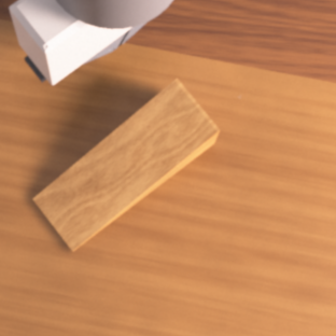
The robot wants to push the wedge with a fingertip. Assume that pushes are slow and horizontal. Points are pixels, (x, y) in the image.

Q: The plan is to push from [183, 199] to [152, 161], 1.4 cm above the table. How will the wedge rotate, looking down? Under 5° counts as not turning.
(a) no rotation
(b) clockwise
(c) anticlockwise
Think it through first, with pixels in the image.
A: In the image, it goes mostly up.
The center of mass is at [144, 152].
The push's line passes through the center of mass.
Pushing up, through the center of mass, slides it with almost no turn.
Answer: a
